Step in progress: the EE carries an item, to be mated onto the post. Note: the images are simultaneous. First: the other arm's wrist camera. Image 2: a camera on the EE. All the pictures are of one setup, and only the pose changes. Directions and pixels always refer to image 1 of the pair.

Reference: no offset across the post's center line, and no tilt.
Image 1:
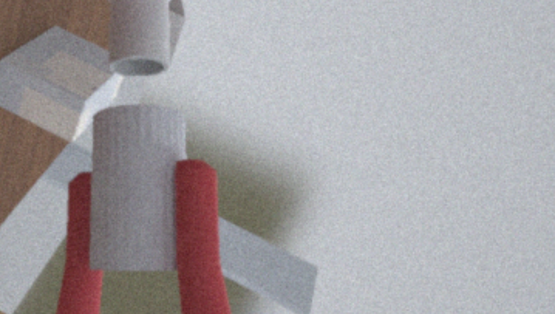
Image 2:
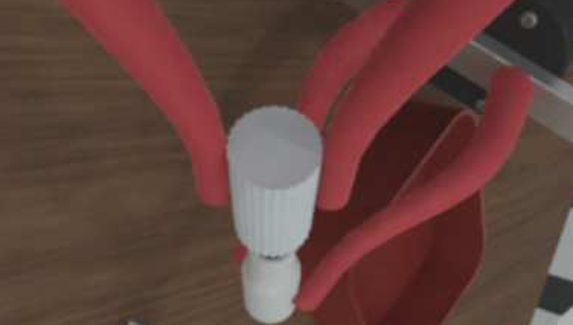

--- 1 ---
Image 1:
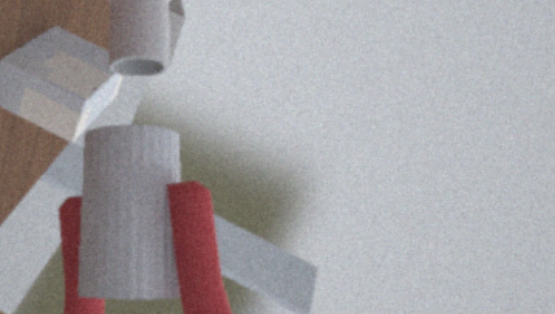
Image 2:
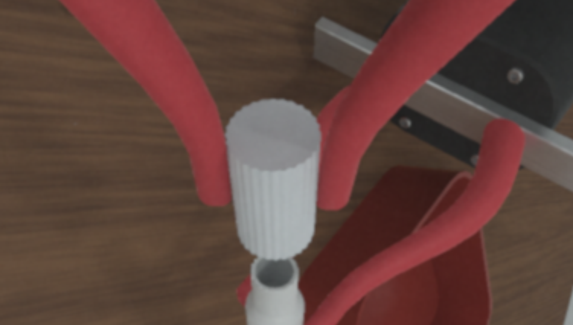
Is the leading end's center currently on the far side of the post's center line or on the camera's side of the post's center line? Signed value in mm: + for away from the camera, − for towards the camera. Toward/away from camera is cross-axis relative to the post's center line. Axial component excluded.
-2.6
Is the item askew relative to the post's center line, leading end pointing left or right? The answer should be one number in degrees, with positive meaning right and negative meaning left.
1

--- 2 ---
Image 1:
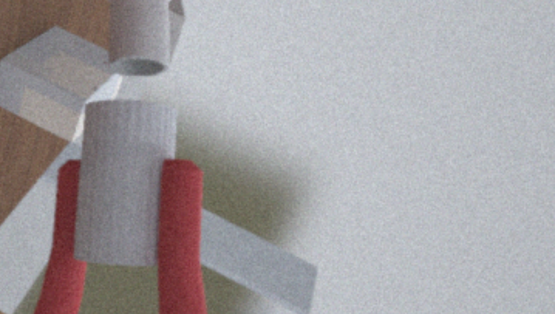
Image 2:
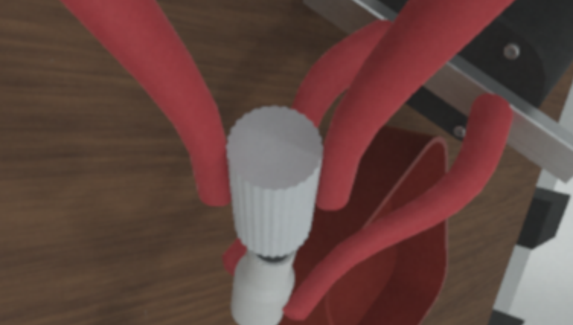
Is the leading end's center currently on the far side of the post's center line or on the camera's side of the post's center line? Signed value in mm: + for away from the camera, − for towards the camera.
-0.6
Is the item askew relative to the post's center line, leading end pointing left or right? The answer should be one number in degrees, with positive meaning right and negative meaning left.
3

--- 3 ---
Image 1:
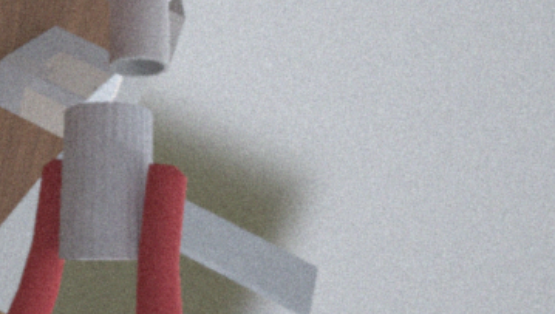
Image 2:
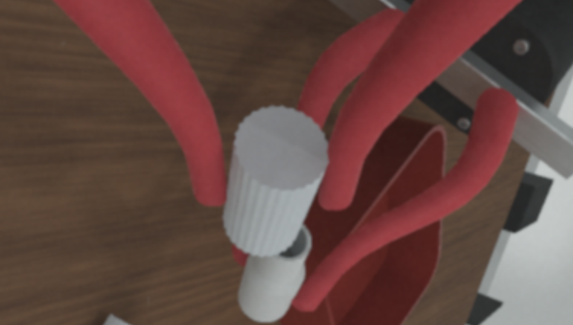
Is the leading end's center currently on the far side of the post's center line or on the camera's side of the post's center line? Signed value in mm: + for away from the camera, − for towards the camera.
5.1
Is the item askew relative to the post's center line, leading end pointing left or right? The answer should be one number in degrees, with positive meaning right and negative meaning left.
0

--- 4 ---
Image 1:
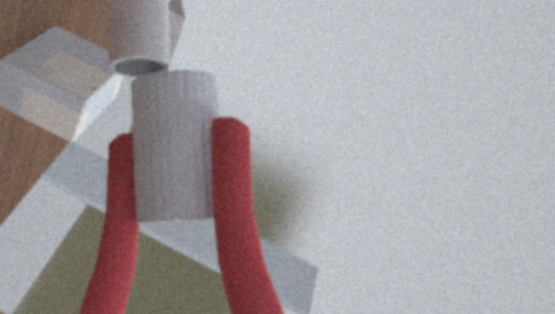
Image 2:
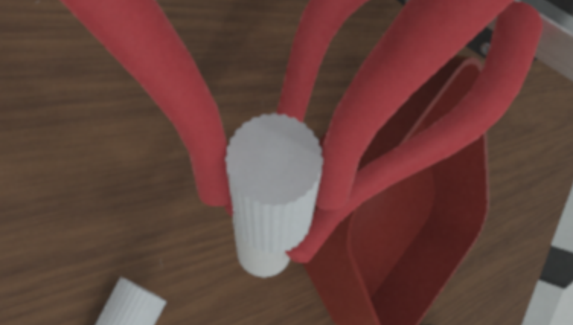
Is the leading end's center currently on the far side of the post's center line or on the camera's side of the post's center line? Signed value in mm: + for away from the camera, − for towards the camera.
6.3
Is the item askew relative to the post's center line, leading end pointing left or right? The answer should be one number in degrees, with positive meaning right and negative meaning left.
-3
